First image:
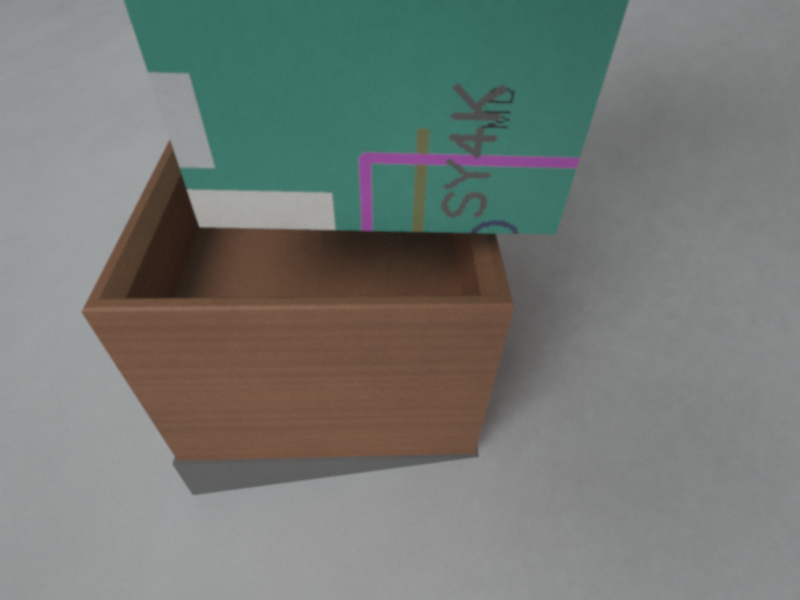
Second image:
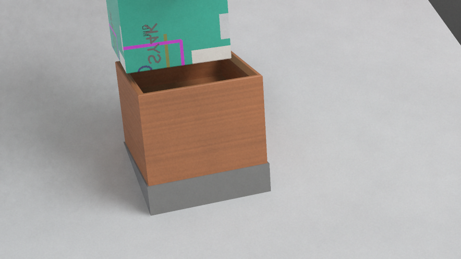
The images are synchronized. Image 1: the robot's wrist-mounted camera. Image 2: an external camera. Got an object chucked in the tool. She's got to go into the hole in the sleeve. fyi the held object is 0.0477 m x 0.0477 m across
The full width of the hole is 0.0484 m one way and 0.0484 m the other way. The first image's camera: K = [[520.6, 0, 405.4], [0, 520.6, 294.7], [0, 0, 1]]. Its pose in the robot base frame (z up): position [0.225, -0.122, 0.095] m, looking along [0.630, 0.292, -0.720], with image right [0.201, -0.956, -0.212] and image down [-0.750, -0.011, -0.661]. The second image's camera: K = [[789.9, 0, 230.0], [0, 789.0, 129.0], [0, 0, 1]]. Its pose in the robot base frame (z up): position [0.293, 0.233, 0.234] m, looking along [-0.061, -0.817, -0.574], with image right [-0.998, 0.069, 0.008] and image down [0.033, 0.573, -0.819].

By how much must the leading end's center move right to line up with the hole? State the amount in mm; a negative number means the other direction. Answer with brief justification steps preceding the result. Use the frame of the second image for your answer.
Leading end at (169, 52), hole at (185, 67)
Gap along the axis ≈ 5.2 mm
Pushed straight in, it lands at (170, 63)
Its miss has a component of 14.6 px left
Scale that way ≈ 2.15 px/mm
Offset = 14.6 / 2.15 = 6.8 mm
Answer: 6.8
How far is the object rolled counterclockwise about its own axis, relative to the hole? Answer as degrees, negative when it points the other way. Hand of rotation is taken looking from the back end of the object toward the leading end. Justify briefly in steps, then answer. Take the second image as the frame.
Across its leading end, its midline runs from (118, 59) to (218, 45)
Matched to the hole, that would run from (119, 60) to (217, 45)
So it's rolled about 2° clockwise
Answer: -2
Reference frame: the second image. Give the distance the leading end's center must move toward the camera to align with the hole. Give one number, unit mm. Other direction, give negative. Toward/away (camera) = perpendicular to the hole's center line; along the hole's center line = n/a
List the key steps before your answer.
The second image: leading end at (169, 52), hole at (185, 67)
The first image: leading end at (384, 139), hole at (317, 181)
Let g be the gap along the axis, d the offset away from the second image's camera, and s the offset to the right in the second image
s ≈ -6.8 mm
In the second image it looks 7.9 mm out along the axis: 0.96 g + 0.29 d = 7.9
In the first image it looks 11.5 mm across the axis (right is positive): 0.94 d - 0.35 s = 11.5
Solving: g = 5.3 mm, d = 9.7 mm
Answer: 9.7
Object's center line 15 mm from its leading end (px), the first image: (383, 46)
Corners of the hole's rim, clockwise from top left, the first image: (202, 109), (448, 111), (482, 285), (119, 288)
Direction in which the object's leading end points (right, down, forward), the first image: [-0.03, 0.68, 0.73]
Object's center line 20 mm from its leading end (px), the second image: (164, 10)
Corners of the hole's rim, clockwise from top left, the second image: (123, 62), (219, 47), (251, 74), (144, 91)
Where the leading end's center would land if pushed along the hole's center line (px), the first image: (384, 166)
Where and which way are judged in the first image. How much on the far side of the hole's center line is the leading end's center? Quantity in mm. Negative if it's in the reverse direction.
3.8
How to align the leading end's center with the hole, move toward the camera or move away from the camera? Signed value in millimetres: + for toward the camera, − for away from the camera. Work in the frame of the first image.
3.8
